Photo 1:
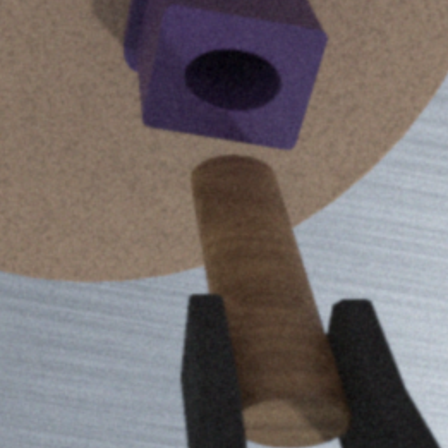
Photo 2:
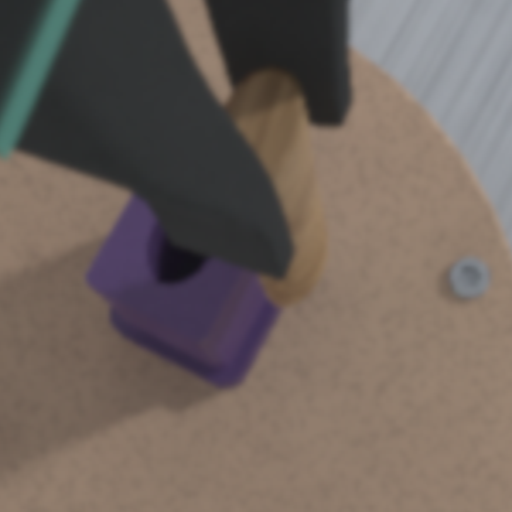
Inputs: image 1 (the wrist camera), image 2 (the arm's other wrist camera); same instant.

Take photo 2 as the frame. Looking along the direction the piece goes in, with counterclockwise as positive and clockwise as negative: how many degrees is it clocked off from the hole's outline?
8°
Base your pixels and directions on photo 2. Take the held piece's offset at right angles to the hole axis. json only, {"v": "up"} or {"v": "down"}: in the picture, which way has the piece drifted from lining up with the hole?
{"v": "down"}
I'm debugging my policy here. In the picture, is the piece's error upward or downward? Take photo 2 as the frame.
Downward
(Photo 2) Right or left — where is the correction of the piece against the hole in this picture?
Left
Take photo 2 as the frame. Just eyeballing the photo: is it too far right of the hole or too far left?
It's too far right.
